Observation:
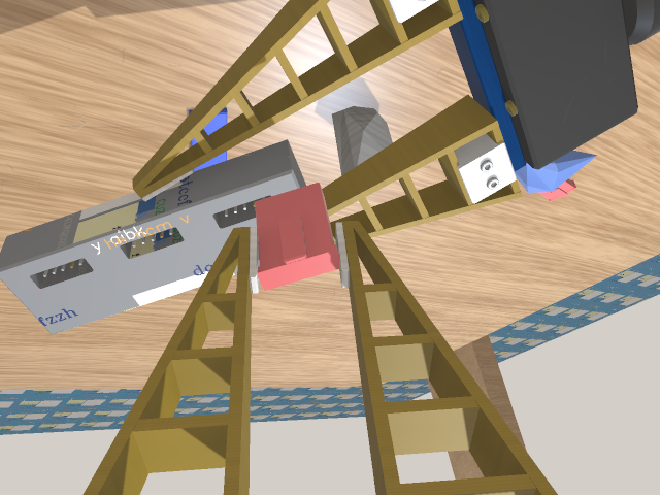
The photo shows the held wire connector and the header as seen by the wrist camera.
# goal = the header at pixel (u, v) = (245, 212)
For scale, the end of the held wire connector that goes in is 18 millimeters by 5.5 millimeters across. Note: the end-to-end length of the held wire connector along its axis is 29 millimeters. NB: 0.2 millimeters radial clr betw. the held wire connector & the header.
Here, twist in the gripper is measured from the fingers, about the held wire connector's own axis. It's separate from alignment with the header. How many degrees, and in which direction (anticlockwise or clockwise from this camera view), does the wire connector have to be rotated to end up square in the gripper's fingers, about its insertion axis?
15°, clockwise
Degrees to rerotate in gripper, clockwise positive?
+15°
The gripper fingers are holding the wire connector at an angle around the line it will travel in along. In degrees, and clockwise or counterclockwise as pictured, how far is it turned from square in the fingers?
15 degrees, counterclockwise
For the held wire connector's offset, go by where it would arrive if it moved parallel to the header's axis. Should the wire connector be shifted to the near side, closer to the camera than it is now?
No
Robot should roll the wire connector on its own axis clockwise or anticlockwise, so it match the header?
anticlockwise
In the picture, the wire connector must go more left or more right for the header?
More left
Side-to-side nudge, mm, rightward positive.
-12.7 mm
